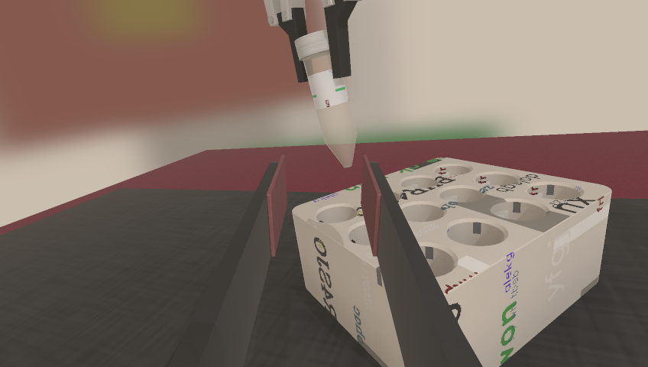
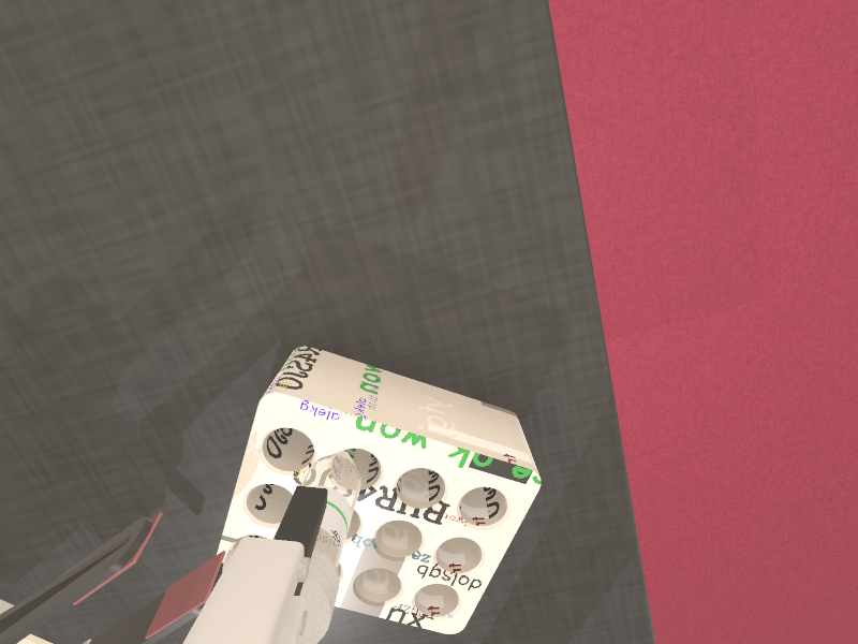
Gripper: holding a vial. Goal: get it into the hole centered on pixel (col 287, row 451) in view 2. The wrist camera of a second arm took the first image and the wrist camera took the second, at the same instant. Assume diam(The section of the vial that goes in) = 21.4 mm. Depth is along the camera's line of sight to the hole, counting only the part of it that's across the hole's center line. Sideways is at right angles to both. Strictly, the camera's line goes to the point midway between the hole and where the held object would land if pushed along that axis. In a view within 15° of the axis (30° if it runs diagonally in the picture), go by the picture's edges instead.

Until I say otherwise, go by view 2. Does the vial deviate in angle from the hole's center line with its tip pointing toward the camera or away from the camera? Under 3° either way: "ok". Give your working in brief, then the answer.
If it were straight, the vial would be seen about 37° from end-on
It's seen about 30° from end-on
Its rear end leans 37 - 30 = 7° toward the camera, so its tip points away from the camera
Answer: Away
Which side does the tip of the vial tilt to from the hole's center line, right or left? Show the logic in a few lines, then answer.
Tip at (343, 456)
20 mm back along its center line: (333, 481)
If it were straight, that would be at (335, 487)
The difference has a component of 3.9 px left
At about 2.56 px/mm, that's 3.9 / 2.56 = 1.5 mm
Its rear end leans asin(1.5 / 20) = 4° that way, so its tip points right
Answer: Right
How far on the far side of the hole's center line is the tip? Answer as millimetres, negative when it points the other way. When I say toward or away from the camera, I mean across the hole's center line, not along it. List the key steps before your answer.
View 2: tip at (343, 456), hole at (287, 451)
View 1: tip at (348, 166), hole at (336, 212)
Let g be the gap along the axis, d the offset away from view 2's camera, and s the offset to the right in view 2
s ≈ 24.5 mm
In view 2 it looks -6.4 mm out along the axis: 0.62 g + 0.79 d - 0.07 s = -6.4
In view 1 it looks 29.2 mm out along the axis: 0.91 g - 0.35 d + 0.19 s = 29.2
Solving: g = 19.0 mm, d = -20.8 mm
Answer: -20.8
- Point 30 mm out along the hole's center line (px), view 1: (329, 164)
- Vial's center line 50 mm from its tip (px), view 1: (328, 90)
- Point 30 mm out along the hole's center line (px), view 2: (267, 494)
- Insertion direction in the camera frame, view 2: [-0.02, -0.33, 0.94]
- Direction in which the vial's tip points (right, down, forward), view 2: [0.01, -0.20, 0.98]
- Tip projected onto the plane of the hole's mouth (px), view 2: (349, 432)
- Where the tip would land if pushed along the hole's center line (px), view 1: (351, 192)
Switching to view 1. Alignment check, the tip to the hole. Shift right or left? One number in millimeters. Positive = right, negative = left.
-10.7
